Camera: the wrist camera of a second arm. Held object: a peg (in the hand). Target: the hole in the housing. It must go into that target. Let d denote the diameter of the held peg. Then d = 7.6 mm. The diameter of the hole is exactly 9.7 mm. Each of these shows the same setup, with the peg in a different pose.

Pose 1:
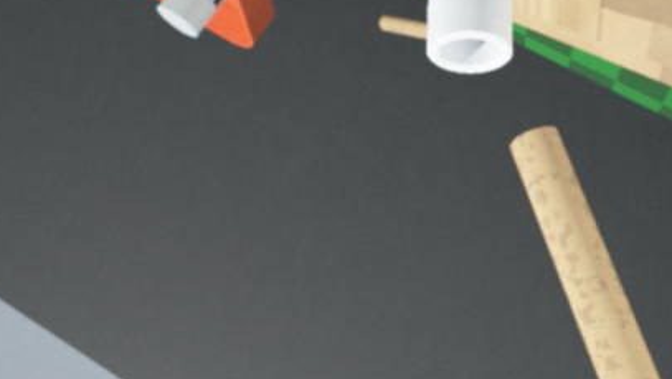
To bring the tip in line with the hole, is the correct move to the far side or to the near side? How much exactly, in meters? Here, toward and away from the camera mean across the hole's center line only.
Near side, 0.0035 m
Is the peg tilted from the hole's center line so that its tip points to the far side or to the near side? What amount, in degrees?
Far side, 2°

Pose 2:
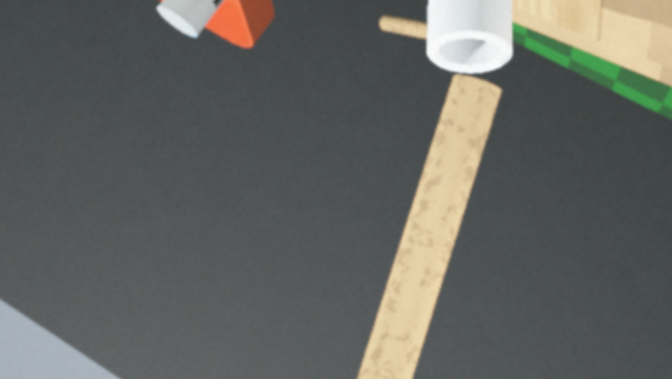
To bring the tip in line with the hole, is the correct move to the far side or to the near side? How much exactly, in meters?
Far side, 0.0007 m
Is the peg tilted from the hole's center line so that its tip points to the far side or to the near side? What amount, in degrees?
Near side, 14°

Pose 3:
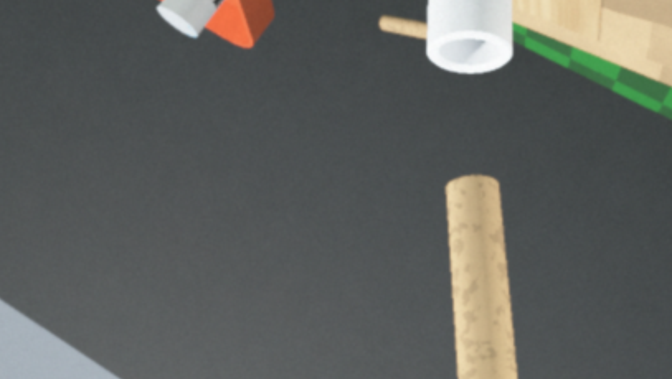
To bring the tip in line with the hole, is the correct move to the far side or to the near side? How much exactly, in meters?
Far side, 0.0005 m
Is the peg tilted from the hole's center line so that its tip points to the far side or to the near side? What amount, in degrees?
Far side, 7°

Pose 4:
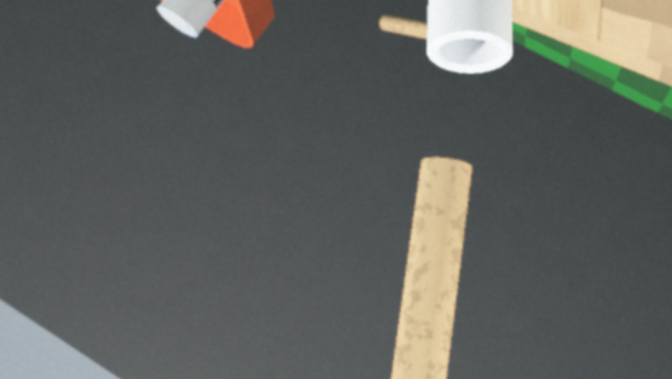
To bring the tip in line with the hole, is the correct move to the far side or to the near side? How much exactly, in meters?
Near side, 0.0016 m
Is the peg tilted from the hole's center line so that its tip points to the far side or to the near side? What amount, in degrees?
Near side, 6°

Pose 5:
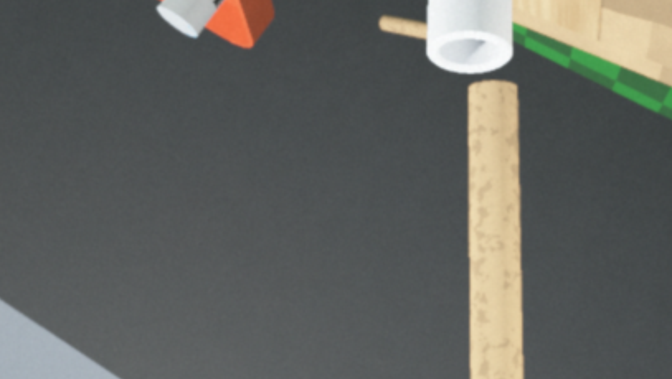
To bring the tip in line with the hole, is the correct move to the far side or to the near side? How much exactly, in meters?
Near side, 0.0030 m
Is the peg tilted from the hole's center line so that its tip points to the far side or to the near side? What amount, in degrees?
Near side, 9°
